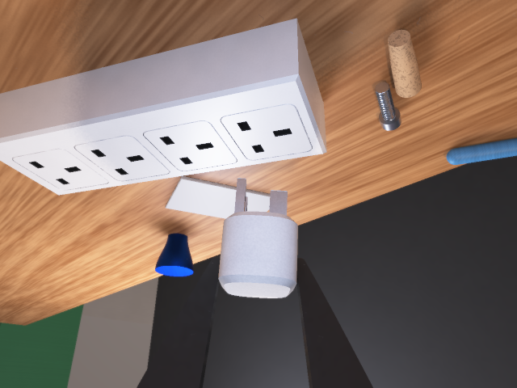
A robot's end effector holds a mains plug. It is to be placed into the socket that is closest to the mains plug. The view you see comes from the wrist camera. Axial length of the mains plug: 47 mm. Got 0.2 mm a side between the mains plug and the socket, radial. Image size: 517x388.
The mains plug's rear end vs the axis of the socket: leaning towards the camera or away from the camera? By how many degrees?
Away, 5°
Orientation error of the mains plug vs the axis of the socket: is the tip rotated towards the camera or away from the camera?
Towards
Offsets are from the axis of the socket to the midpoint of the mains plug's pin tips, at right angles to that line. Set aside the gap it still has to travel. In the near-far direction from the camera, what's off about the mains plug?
It's too near the camera.
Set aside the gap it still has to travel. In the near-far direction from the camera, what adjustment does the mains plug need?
Move it farther from the camera.
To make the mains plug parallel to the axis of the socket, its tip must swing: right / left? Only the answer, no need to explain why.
Left
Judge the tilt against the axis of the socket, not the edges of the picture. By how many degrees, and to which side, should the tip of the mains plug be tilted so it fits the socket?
2° to the left
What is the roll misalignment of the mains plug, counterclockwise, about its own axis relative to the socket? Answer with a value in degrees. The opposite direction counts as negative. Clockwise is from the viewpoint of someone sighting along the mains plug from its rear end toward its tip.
-19
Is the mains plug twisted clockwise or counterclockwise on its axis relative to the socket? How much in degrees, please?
Clockwise, 19°
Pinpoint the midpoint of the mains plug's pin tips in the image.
(262, 190)
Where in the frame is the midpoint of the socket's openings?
(268, 135)
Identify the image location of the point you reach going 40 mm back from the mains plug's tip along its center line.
(257, 275)
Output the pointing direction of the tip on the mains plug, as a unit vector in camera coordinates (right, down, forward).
[0.06, -0.93, 0.37]
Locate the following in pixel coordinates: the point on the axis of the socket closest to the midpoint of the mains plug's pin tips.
(268, 197)
